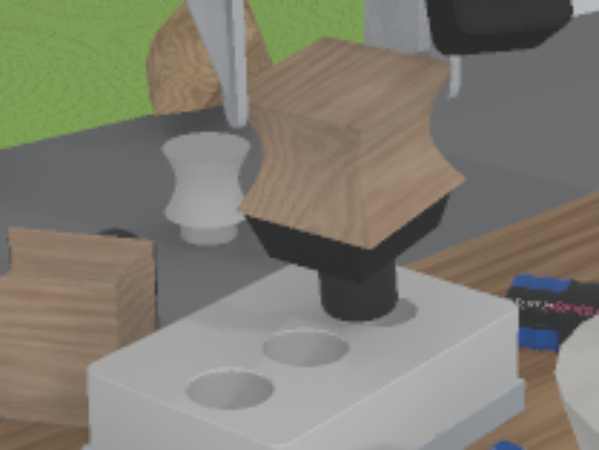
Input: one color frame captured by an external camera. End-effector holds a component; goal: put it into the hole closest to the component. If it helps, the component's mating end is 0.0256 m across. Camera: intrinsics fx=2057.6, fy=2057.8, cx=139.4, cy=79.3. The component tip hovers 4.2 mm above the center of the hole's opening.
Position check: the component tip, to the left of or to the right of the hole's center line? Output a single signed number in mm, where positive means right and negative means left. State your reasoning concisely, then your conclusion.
Tip at (359, 303), hole at (375, 309)
Gap along the axis ≈ 4.2 mm
Pushed straight in, it lands at (359, 315)
Its miss has a component of 15.7 px left
Scale that way ≈ 3.02 px/mm
Offset = 15.7 / 3.02 = 5.2 mm
=> -5.2
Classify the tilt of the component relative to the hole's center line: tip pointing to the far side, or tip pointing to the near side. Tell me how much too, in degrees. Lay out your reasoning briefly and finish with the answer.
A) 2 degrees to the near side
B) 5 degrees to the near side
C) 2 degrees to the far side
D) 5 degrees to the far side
If it were straight, the component would be seen about 65° from end-on
It's seen about 60° from end-on
Its rear end leans 65 - 60 = 5° to the near side, so its tip points to the far side
=> D
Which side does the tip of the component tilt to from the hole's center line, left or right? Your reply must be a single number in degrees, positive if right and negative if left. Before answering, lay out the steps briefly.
Tip at (359, 303)
50 mm back along its center line: (348, 168)
If it were straight, that would be at (358, 162)
The difference has a component of 10.1 px left
At about 3.11 px/mm, that's 10.1 / 3.11 = 3.2 mm
Its rear end leans asin(3.2 / 50) = 4° that way, so its tip points right
=> 4
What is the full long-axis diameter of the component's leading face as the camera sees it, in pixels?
73 px
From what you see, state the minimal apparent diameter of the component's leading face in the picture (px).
36 px
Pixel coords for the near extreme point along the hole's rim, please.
(375, 326)
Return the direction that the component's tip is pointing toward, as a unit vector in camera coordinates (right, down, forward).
[0.11, 0.91, 0.39]
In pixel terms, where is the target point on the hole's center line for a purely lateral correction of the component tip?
(375, 297)
